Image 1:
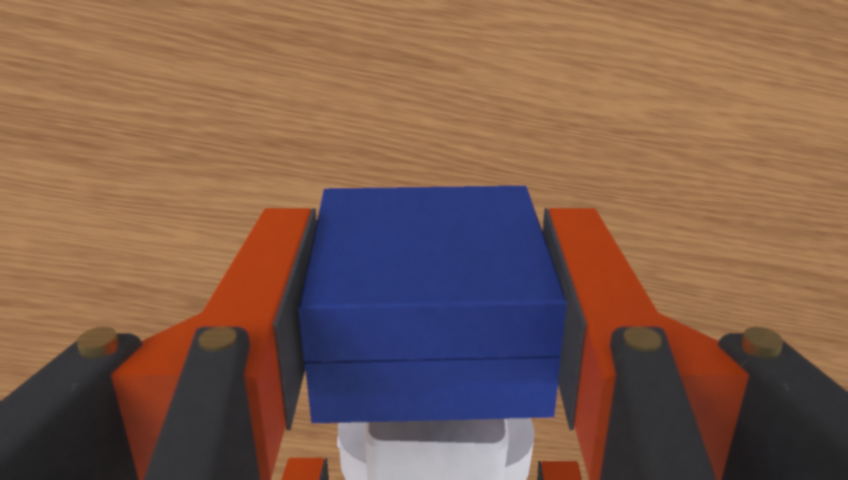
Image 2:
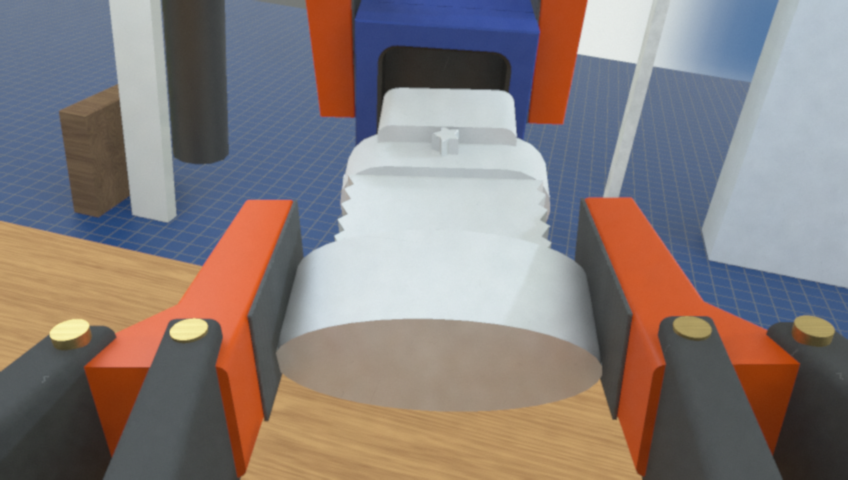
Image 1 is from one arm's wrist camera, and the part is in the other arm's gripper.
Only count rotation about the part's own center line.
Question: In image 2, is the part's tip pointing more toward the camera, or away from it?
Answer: Away
